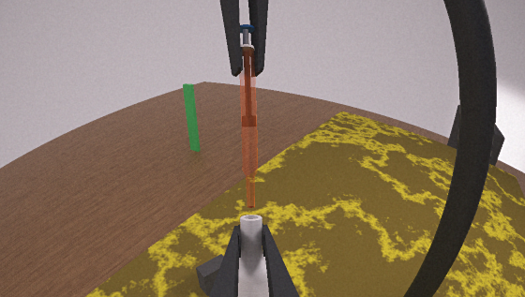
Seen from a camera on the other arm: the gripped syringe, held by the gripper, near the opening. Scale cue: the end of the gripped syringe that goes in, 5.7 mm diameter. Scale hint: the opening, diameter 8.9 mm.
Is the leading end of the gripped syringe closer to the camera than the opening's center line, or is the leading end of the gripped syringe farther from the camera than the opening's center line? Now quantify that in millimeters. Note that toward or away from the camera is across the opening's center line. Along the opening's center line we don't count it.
Hard to tell from this view: somewhere between 2 mm closer and 9 mm farther. I'd look again from closer, or from another side.
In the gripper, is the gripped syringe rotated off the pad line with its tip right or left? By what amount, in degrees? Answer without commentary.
0°
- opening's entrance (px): [251, 217]
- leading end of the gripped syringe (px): [251, 207]
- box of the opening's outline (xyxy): [243, 215, 258, 219]
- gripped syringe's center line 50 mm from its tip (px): [249, 123]
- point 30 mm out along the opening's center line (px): [250, 167]
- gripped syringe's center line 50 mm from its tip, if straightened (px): [249, 123]
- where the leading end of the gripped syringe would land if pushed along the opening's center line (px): [251, 217]
